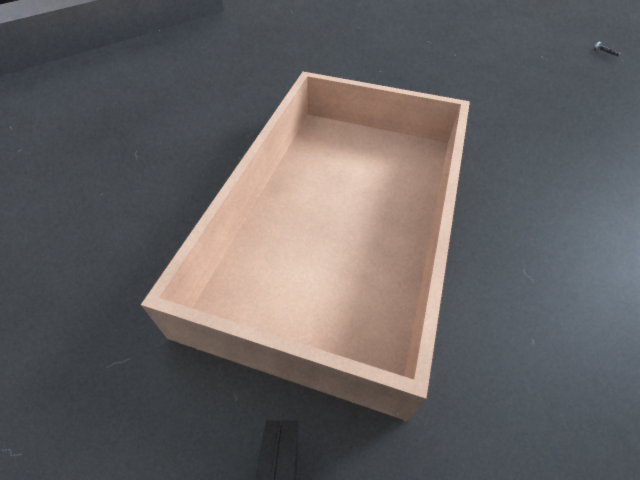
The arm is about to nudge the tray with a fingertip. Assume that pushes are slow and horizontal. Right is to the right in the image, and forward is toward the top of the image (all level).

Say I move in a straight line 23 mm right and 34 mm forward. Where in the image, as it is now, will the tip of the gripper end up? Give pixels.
[353, 327]

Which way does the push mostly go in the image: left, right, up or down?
up

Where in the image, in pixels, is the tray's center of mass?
[341, 209]

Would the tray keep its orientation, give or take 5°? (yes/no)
no
